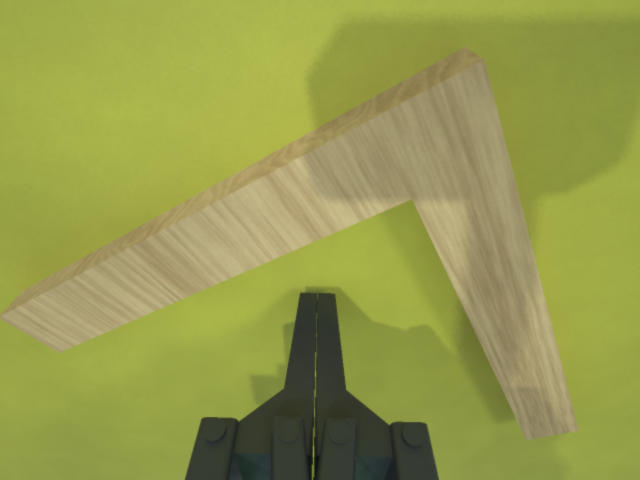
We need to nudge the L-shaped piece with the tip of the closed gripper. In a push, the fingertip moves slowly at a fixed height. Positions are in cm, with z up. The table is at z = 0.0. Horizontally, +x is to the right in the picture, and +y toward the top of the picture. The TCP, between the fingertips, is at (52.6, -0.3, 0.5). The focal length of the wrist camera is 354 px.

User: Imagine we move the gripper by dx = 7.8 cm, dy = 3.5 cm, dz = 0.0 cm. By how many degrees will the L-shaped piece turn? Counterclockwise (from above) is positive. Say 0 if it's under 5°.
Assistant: 0

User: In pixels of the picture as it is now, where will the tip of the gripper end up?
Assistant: (627, 229)
